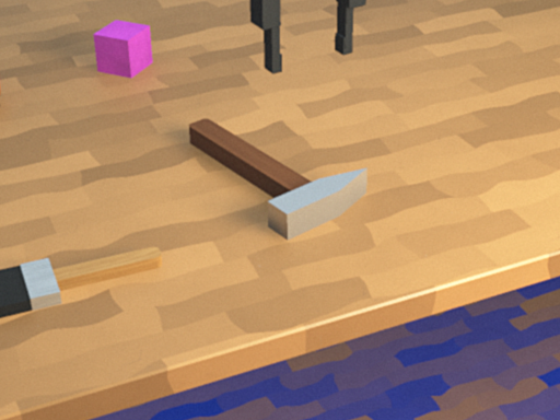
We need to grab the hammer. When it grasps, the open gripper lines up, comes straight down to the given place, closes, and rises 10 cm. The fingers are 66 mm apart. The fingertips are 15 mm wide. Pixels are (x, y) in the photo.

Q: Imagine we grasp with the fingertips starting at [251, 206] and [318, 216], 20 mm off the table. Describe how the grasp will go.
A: It swings in the fingers, since they grip too far from its center of mass.
